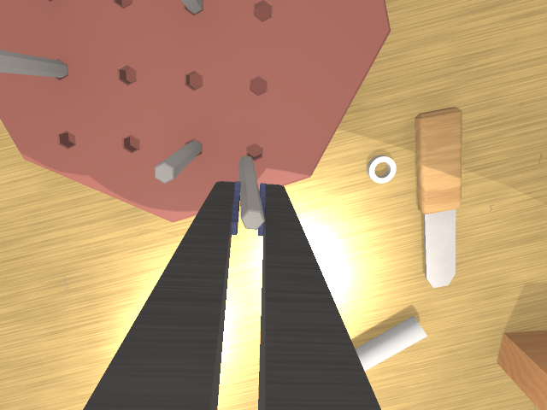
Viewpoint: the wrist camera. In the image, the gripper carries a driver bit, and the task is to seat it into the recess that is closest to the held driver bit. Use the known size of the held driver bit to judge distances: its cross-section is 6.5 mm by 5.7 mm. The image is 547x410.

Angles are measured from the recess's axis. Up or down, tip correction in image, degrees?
Down 5°
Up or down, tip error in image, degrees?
Up 5°
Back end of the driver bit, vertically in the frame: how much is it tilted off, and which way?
5°, down
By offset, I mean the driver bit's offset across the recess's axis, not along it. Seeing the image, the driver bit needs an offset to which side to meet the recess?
The right
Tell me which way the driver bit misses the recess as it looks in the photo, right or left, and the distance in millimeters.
Left, 3.7 millimeters
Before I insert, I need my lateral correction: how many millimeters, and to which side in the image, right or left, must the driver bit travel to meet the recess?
3.7 mm, right
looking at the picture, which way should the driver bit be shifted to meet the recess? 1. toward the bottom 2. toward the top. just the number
2
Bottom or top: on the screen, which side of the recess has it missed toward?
bottom
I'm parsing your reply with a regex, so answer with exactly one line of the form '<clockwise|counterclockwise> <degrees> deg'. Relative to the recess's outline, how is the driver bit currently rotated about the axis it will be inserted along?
counterclockwise 24 deg
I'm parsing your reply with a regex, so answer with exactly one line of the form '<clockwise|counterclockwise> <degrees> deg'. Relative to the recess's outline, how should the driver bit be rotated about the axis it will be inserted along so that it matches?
clockwise 24 deg
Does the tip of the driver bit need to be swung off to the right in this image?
Yes.
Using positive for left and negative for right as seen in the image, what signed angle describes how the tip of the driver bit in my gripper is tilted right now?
3°
